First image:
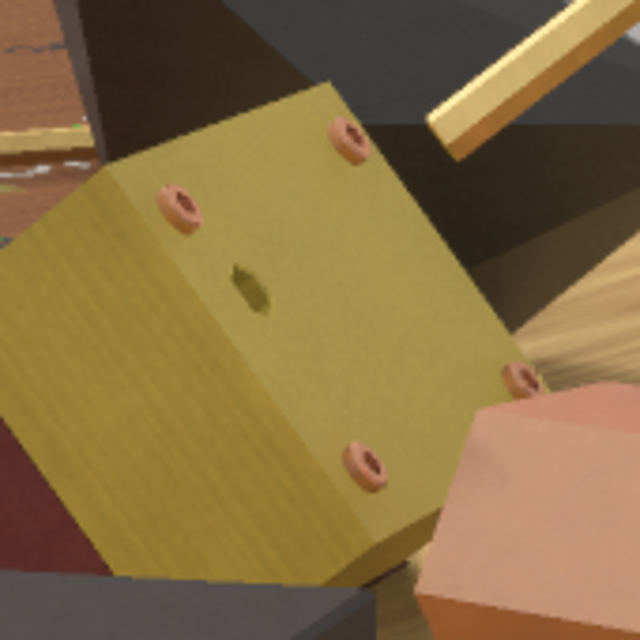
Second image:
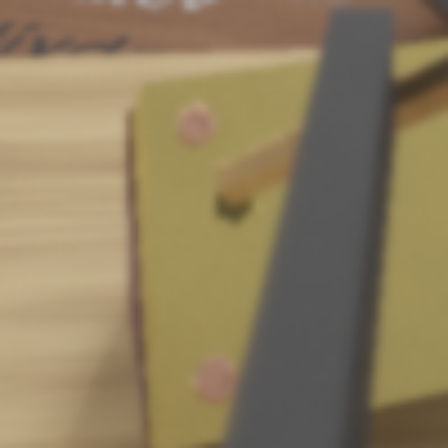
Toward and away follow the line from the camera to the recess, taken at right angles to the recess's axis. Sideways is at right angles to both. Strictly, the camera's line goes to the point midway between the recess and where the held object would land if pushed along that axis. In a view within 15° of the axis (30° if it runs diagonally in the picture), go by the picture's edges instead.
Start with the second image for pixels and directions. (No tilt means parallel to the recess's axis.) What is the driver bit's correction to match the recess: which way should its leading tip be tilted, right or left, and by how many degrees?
Right, 16 degrees
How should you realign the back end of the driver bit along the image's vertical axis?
Tilt it down
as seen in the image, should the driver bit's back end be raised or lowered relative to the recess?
it should be lowered.
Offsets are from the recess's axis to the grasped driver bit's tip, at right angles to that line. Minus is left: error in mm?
-2.8 mm
